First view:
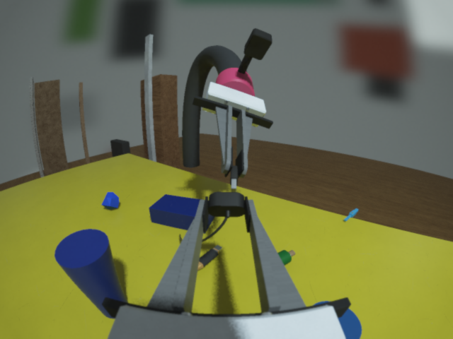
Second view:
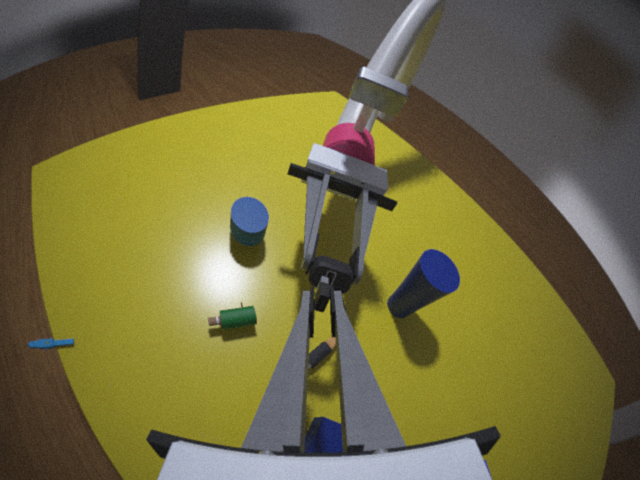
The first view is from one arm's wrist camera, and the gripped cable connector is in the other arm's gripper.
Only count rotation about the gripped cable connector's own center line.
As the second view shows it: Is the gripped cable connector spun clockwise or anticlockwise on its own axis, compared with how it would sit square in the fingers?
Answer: clockwise
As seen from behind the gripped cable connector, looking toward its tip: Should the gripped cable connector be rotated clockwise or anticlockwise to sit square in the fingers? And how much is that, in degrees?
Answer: anticlockwise, 20°
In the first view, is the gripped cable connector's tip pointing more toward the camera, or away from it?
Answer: toward
